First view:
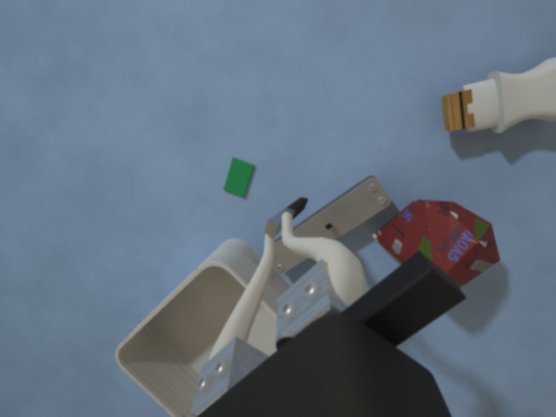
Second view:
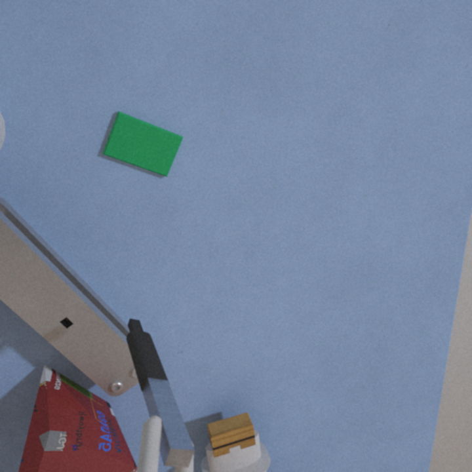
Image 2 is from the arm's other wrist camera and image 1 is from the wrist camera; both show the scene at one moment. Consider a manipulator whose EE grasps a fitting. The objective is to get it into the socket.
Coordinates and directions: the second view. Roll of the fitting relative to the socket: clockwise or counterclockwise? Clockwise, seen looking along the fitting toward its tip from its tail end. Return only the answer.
Counterclockwise
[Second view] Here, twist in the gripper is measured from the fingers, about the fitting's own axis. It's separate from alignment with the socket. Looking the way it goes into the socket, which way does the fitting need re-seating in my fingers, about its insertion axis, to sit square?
Clockwise
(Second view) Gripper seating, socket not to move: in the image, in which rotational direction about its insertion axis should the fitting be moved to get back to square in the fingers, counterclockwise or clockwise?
Clockwise
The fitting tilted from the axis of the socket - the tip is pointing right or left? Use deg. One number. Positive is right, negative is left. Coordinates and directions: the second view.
-3
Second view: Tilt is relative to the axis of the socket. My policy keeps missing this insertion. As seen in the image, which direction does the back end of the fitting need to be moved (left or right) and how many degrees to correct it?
Left, 3 degrees
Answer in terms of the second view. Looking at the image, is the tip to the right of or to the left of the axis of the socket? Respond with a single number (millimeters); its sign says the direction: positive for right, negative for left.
23.9
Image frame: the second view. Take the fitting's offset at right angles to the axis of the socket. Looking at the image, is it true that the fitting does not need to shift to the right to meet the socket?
Yes
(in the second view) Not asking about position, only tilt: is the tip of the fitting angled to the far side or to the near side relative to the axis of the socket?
Far side
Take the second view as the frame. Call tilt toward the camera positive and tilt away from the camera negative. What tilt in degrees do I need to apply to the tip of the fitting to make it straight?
+7°
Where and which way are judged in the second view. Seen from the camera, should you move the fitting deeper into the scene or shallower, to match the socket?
Deeper
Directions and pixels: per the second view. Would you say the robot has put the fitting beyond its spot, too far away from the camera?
No
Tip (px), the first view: (305, 200)
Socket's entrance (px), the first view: (328, 226)
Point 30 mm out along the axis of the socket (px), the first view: (328, 241)
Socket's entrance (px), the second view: (66, 322)
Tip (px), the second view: (133, 322)
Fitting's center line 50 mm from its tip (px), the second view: (162, 407)
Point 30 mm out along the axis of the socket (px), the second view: (65, 372)
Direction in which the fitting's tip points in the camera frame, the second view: [-0.34, -0.30, 0.89]
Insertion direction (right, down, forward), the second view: [-0.28, -0.41, 0.87]
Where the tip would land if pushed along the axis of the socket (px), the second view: (127, 287)
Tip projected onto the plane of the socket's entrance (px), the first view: (308, 192)
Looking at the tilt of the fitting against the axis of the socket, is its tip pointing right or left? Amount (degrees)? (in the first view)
Right, 7°
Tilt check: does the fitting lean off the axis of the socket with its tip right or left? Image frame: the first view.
Right
